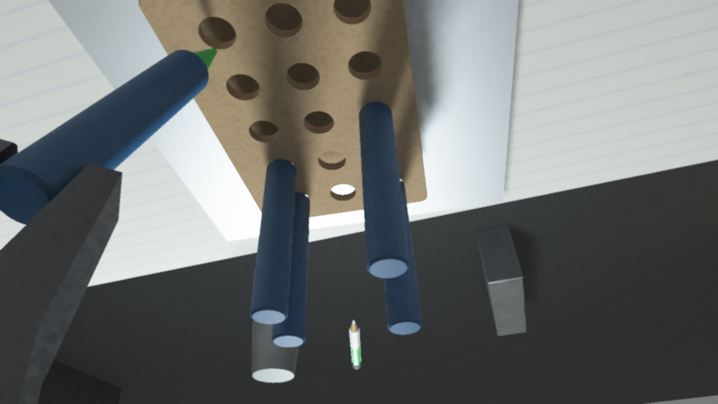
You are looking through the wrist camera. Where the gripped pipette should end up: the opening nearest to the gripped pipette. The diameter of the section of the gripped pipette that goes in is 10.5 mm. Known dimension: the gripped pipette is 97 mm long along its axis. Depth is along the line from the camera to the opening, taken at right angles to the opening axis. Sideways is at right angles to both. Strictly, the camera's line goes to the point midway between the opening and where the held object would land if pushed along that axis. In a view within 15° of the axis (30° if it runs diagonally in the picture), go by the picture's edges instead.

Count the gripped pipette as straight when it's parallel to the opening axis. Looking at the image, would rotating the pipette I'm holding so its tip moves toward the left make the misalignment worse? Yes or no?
No
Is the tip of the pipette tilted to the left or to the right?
The tip is tilted to the right.
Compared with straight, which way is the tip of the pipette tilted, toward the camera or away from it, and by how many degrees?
Away from the camera, 13°
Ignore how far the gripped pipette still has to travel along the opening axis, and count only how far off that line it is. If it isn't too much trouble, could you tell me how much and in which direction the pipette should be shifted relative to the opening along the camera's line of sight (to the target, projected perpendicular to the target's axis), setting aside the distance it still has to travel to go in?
4.6 mm toward the camera
